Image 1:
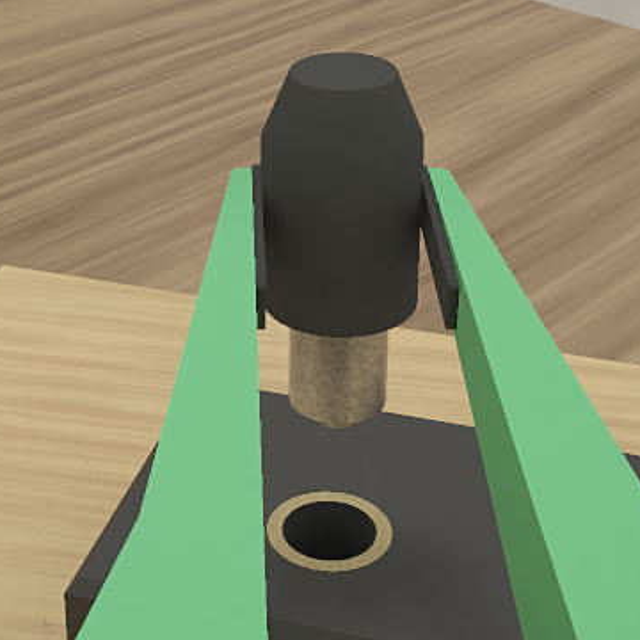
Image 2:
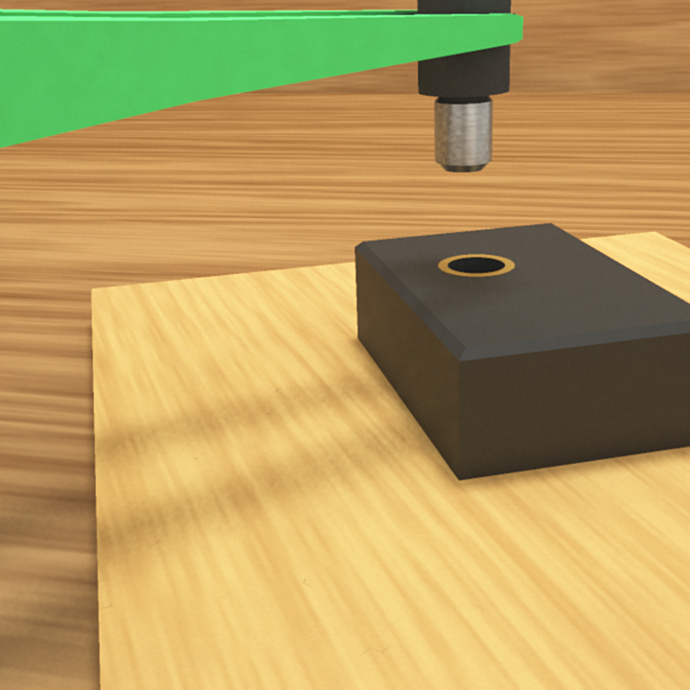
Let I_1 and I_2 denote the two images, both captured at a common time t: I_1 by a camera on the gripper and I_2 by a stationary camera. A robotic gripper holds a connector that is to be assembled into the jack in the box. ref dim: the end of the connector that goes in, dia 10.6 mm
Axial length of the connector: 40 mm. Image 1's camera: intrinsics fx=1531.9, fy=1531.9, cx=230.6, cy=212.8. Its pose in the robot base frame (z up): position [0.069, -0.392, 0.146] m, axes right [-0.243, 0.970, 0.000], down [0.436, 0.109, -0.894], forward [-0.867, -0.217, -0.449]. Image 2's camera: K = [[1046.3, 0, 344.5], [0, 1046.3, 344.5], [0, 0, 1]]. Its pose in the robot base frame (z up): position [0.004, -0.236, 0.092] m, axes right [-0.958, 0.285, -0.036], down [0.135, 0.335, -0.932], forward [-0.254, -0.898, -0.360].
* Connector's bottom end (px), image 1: (337, 409)
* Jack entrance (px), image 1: (329, 530)
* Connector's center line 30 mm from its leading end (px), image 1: (341, 160)
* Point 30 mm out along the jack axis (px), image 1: (337, 309)
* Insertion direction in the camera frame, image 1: [0.00, 0.89, 0.45]
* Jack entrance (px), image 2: (476, 265)
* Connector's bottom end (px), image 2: (463, 168)
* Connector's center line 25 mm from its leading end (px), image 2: (463, 28)
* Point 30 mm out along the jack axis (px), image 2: (477, 108)
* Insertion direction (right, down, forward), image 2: [0.04, 0.93, 0.36]
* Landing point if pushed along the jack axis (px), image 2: (462, 268)
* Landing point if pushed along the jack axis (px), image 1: (332, 548)

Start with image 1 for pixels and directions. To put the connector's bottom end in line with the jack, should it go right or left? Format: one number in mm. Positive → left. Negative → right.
0.4

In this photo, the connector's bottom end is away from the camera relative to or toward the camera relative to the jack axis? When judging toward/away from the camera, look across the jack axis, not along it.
Toward

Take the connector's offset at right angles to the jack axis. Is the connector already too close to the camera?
Yes
